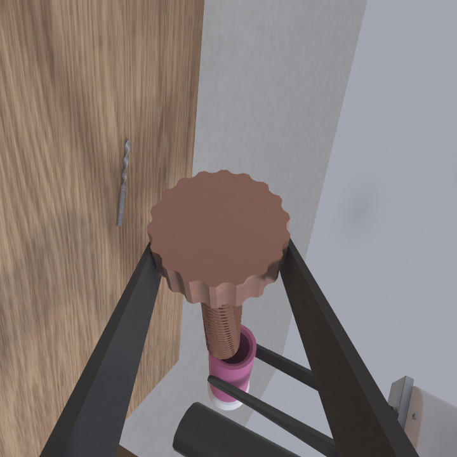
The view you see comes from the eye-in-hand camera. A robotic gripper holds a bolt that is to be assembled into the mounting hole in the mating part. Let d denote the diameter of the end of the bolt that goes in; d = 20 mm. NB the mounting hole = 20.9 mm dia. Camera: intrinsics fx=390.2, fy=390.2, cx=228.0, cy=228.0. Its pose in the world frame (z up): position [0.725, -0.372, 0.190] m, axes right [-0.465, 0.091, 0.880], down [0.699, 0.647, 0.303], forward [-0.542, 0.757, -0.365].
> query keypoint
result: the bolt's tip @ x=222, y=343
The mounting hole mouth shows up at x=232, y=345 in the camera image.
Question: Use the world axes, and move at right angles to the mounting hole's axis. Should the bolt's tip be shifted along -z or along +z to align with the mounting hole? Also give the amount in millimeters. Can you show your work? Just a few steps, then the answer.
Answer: Move right ≈ 5.7 mm, along [-0.40, 0.12, 0.91]
Move farther from the camera ≈ -0.5 mm, along [-0.92, -0.05, -0.40]
z: 5.7 × 0.91 + -0.5 × -0.4 = 5.4 mm
=> 5.4 mm +z

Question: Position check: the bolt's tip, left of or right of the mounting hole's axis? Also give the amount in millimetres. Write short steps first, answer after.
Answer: Tip at x=222, y=343, mounting hole at x=232, y=345
Gap along the axis ≈ 0.8 mm
Pushed straight in, it lands at x=222, y=343
Its miss has a component of 9.6 px left
Scale that way ≈ 1.68 px/mm
Offset = 9.6 / 1.68 = 5.7 mm
=> 5.7 mm left

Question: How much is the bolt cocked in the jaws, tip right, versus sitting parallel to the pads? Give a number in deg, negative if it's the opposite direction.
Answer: 0

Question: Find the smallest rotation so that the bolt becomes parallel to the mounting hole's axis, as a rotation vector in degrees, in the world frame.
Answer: [0, 0, -3]

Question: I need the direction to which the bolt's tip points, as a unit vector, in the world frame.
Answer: [-0.05, 0.99, -0.13]

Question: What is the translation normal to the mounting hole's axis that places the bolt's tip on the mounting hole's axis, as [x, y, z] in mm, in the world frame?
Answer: [-1.8, 0.7, 5.4]

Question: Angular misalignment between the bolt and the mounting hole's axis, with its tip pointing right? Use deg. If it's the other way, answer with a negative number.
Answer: 1

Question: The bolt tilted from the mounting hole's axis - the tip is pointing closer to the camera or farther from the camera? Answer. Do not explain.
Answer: farther

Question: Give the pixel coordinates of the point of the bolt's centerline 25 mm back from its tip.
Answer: x=222, y=328

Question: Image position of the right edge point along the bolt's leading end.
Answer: x=237, y=344

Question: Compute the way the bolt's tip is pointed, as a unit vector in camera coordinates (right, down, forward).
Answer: [0.00, 0.57, 0.82]
